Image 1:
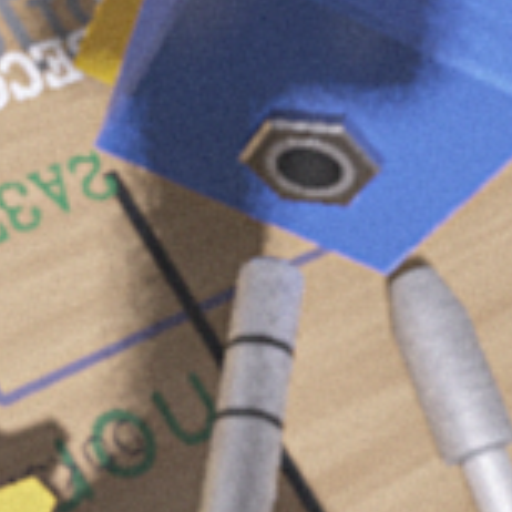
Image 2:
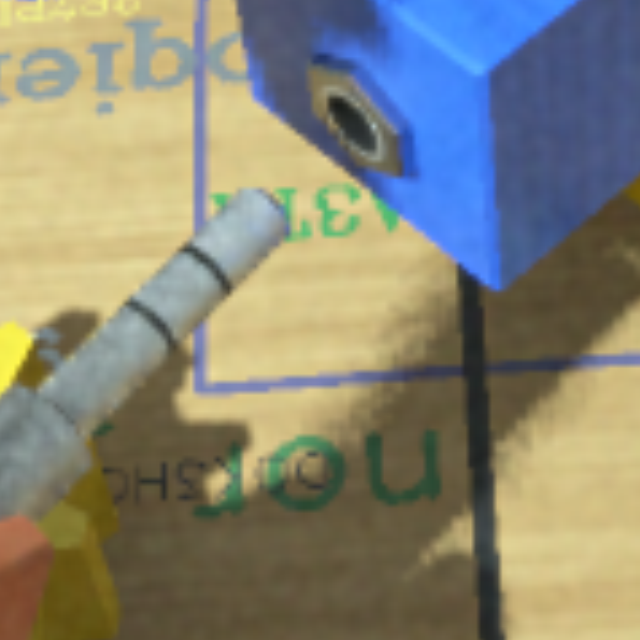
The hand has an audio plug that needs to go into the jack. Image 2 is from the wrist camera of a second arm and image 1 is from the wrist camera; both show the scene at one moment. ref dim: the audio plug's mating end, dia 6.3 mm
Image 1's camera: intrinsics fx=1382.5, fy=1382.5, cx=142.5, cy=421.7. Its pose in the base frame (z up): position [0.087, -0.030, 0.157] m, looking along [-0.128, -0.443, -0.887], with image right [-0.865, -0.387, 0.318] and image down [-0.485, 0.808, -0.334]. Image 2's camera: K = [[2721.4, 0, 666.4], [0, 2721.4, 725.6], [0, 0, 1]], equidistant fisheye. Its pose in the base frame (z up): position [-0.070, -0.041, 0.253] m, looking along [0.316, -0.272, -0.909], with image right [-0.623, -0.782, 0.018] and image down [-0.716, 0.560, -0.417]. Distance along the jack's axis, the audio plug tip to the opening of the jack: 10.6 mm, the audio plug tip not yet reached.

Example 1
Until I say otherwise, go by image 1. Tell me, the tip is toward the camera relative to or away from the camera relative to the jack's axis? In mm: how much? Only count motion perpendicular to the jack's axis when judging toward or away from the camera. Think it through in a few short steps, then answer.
Image 1: tip at (273, 268), jack at (309, 168)
Image 2: tip at (271, 206), jack at (352, 123)
Let g be the gap along the axis, d the offset away from image 1's camera, and s the offset to the right in image 1
s ≈ -0.9 mm
In image 1 it looks 10.0 mm out along the axis: 0.8 g + 0.6 d = 10.0
In image 2 it looks 1.3 mm across the axis (down is positive): 0.74 d + 0.67 s = 1.3
Solving: g = 10.6 mm, d = 2.6 mm
Answer: away, 2.6 mm
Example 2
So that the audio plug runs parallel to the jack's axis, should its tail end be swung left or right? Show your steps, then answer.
Tip at (273, 268)
20 mm back along its center line: (244, 456)
If it were straight, that would be at (225, 449)
The difference has a component of 19.8 px right
At about 10.99 px/mm, that's 19.8 / 10.99 = 1.8 mm
Its tail end leans asin(1.8 / 20) = 5° that way, so its tip points left
Answer: left
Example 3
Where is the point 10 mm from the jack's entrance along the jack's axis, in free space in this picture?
(287, 251)
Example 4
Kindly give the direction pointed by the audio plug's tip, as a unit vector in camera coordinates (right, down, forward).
[0.17, -0.90, 0.40]
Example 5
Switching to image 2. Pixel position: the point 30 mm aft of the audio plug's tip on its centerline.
(50, 426)
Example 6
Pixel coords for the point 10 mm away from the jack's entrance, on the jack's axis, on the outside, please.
(274, 186)
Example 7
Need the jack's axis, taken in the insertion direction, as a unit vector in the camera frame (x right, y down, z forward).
[0.68, -0.66, 0.32]
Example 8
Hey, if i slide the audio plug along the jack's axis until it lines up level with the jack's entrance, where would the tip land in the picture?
(353, 139)
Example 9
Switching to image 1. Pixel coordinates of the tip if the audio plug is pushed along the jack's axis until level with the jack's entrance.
(296, 181)
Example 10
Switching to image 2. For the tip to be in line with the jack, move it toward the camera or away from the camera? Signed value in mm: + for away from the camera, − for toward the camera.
-2.4
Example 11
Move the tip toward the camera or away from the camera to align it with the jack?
toward
